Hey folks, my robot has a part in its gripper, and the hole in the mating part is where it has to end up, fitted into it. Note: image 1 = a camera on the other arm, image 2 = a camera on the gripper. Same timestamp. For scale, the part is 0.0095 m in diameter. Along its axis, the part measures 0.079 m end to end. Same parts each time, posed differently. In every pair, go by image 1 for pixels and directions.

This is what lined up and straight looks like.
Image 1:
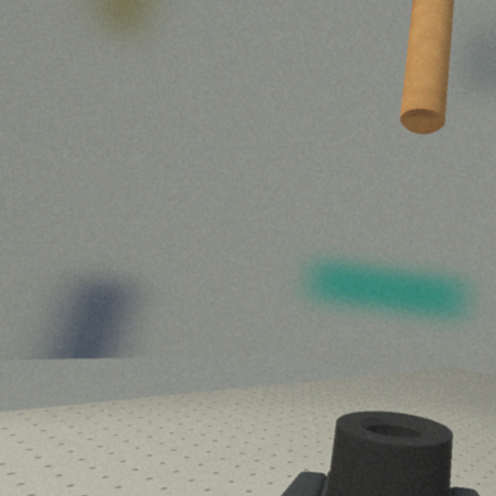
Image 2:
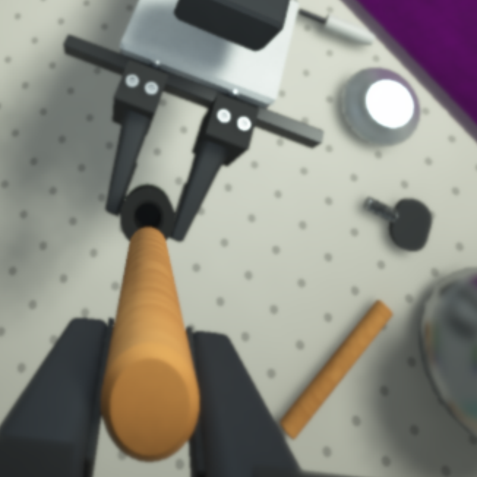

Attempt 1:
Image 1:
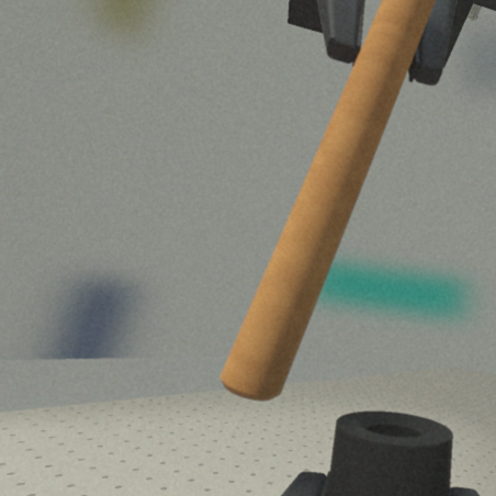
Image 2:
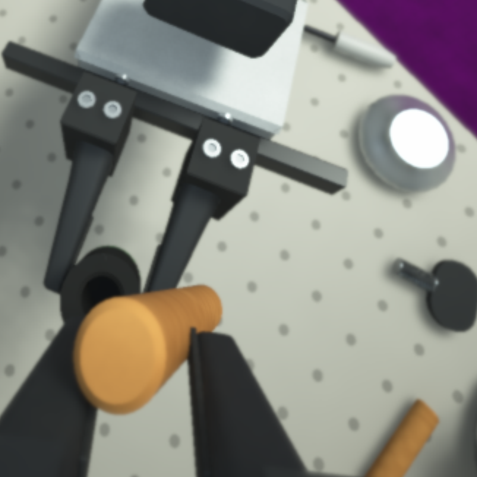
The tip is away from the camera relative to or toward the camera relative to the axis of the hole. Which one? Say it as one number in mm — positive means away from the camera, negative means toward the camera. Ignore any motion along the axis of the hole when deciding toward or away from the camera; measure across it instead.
-4

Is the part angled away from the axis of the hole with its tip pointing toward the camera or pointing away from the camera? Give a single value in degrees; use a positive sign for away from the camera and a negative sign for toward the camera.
4

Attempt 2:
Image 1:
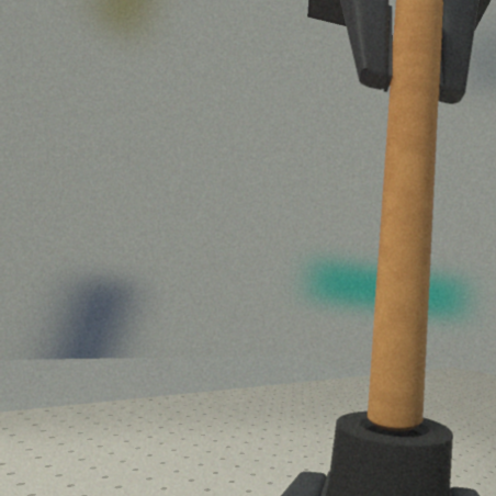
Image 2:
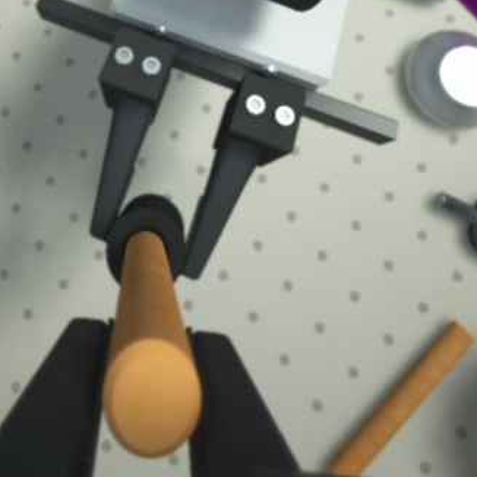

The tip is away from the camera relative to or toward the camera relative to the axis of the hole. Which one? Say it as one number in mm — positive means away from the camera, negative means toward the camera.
0

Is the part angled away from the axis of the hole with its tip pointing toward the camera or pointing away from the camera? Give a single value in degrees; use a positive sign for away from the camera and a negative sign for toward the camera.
6

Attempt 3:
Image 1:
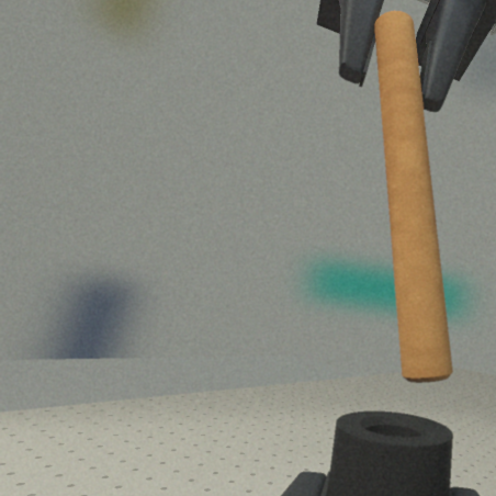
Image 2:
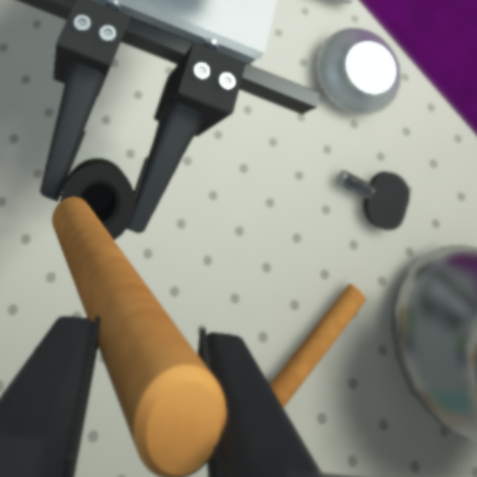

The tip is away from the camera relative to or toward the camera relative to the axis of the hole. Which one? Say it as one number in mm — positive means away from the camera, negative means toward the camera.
4

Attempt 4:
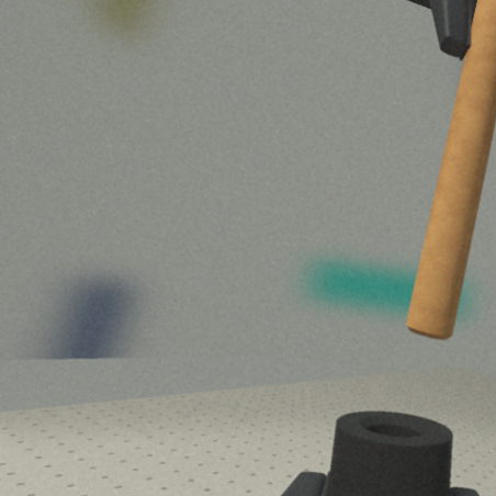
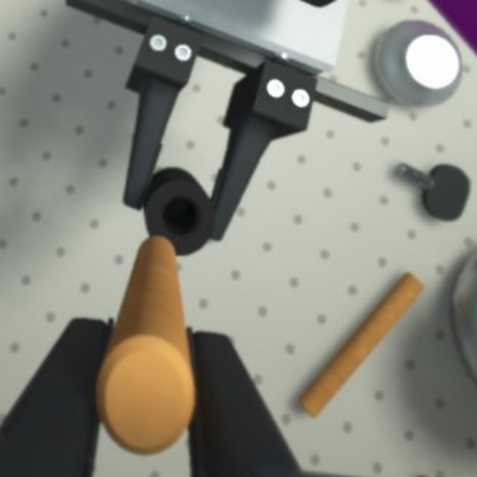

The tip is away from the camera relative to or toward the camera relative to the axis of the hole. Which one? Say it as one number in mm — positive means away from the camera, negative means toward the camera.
8

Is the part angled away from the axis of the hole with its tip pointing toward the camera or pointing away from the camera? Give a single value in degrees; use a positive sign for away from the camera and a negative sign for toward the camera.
6

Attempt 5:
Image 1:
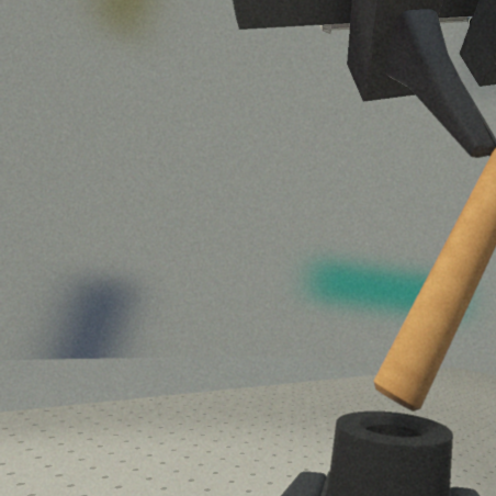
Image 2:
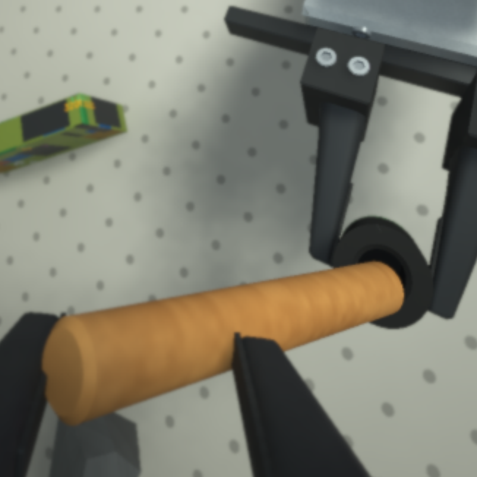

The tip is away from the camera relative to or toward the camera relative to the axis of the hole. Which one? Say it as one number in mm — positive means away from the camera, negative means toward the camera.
2

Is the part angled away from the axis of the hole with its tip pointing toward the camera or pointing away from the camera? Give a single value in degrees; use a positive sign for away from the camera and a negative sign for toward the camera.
-8
